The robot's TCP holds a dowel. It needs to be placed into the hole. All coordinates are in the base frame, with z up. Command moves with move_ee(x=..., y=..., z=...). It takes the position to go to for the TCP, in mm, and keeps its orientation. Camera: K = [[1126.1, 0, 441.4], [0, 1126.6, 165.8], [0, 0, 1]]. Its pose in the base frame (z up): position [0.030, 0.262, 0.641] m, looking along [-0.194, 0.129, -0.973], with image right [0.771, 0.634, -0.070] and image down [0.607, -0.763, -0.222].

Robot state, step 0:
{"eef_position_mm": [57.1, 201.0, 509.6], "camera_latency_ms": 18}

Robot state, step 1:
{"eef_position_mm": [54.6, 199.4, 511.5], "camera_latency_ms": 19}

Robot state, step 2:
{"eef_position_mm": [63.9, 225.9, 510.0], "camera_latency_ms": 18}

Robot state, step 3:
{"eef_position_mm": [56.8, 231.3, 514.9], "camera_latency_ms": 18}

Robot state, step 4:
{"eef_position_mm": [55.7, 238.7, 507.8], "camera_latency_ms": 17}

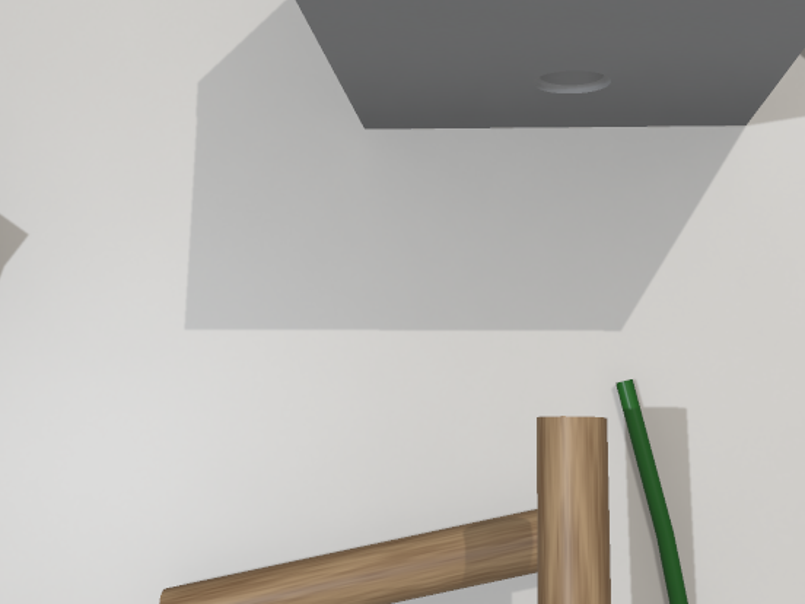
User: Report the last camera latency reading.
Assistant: 17 ms

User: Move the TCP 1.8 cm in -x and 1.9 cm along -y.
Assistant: move_ee(x=37.7, y=219.7, z=507.8)

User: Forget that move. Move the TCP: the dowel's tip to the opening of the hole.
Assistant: move_ee(x=30.0, y=272.4, z=498.4)

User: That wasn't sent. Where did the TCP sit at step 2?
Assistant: [63.9, 225.9, 510.0]
